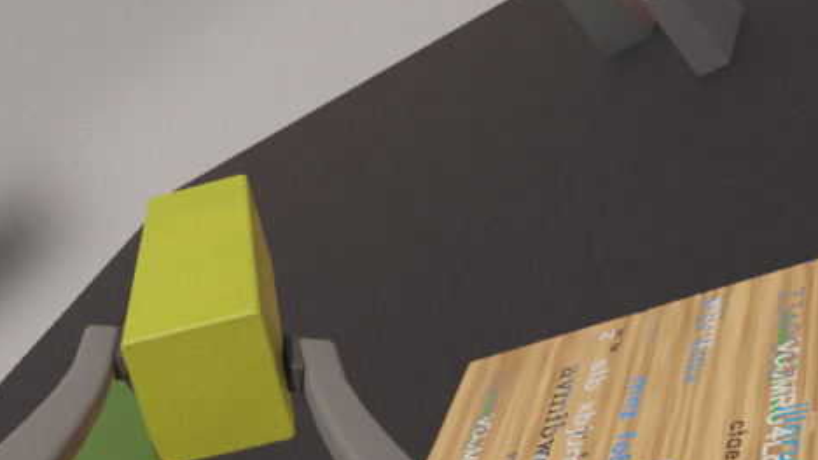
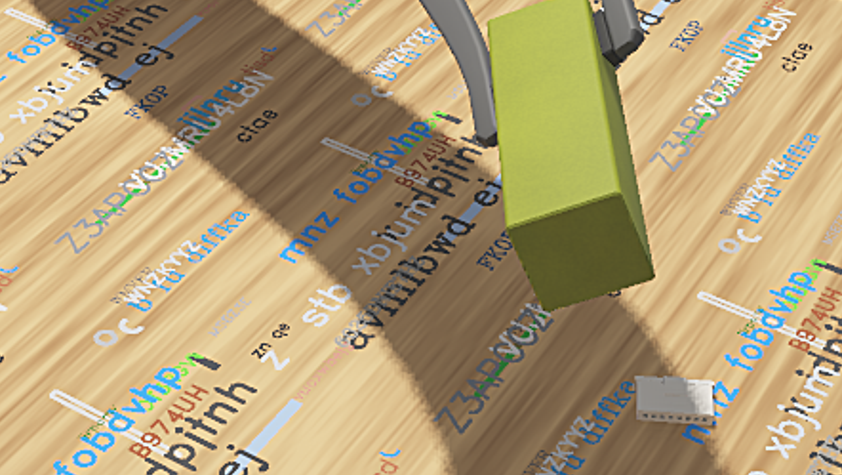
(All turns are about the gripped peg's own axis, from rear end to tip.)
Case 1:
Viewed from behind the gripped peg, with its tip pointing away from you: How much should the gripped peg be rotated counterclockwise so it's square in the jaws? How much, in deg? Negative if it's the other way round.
-19
